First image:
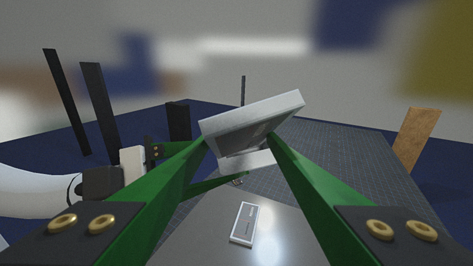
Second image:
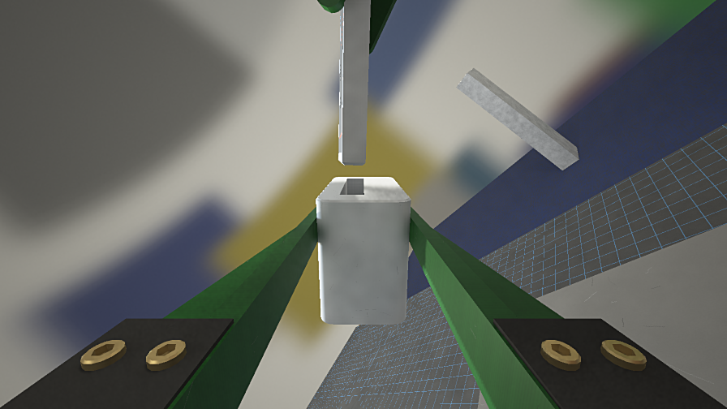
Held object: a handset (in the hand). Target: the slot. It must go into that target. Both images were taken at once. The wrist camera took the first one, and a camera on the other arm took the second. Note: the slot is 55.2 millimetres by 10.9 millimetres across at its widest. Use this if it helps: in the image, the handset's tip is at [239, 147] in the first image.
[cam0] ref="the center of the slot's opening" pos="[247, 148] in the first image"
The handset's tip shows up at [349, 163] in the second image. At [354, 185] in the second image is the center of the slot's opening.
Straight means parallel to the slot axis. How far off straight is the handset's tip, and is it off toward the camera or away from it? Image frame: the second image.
3°, toward the camera
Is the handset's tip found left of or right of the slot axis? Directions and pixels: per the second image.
left
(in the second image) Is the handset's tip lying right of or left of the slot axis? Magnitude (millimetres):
left, 2.3 mm
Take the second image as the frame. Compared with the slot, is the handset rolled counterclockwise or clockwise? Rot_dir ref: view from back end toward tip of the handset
counterclockwise
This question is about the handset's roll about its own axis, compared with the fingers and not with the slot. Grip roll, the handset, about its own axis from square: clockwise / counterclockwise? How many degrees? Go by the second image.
counterclockwise, 21°
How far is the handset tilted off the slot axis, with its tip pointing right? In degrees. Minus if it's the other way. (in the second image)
-2
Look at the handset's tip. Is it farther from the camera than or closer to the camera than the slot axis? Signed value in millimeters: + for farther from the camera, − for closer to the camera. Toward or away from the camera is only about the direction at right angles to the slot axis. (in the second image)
-10.0
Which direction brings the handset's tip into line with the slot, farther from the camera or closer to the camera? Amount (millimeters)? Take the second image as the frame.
farther, 10.0 mm
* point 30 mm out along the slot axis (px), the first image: [248, 144]
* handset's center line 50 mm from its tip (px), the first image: [242, 139]
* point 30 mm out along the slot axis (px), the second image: [353, 127]
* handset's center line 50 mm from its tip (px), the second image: [351, 53]
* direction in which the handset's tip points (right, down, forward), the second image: [-0.03, 0.98, 0.18]
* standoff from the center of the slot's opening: 12.5 mm
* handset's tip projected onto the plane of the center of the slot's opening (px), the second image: [349, 188]
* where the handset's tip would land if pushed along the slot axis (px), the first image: [238, 149]
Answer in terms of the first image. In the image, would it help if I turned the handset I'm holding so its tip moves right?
Yes
